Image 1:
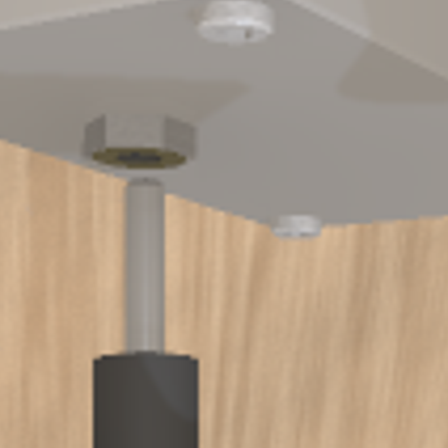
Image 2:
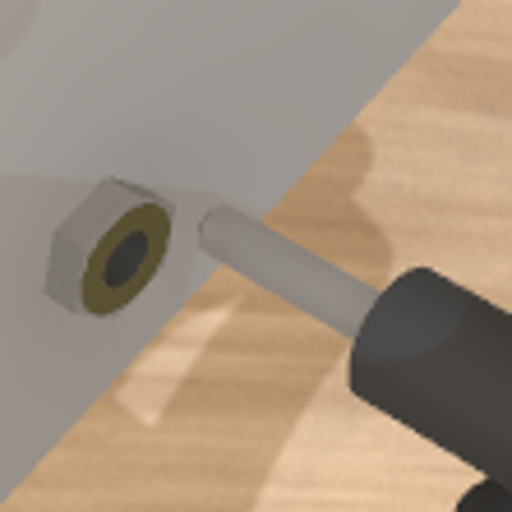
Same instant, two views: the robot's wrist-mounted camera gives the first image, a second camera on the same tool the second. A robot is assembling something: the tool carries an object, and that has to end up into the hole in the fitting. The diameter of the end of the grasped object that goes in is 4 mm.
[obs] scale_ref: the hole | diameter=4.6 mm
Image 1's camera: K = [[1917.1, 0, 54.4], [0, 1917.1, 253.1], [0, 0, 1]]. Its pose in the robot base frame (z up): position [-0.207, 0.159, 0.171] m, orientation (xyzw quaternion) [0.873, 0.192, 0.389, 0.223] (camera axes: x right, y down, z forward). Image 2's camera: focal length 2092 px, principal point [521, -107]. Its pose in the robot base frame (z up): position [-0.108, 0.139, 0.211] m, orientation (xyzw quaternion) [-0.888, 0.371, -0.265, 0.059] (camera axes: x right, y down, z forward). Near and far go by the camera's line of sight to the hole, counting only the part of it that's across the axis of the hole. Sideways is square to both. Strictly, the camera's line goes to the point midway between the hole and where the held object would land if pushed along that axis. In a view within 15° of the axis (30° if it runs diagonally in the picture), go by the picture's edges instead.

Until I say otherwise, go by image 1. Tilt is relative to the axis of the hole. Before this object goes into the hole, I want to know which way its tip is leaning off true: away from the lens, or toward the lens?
Away from the lens
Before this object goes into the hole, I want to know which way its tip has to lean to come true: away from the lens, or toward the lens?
Toward the lens
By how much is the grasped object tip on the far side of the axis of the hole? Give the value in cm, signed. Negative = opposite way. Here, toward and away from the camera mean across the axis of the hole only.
0.88
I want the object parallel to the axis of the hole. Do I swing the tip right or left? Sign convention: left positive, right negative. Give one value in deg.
-2
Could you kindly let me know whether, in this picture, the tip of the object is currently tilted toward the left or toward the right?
The tip is tilted toward the left.
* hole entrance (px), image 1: [139, 158]
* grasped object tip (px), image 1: [145, 181]
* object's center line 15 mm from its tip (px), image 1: [145, 330]
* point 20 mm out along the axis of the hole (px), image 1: [130, 366]
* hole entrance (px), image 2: [126, 259]
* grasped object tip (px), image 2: [210, 224]
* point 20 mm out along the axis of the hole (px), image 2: [338, 396]
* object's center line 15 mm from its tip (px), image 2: [362, 313]
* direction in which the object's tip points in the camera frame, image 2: [-0.80, -0.35, 0.48]
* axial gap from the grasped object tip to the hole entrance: 0.04 cm
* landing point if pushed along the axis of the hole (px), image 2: [206, 222]
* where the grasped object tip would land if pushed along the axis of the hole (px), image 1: [145, 177]
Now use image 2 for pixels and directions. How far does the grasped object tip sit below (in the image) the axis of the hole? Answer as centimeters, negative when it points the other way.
-0.54
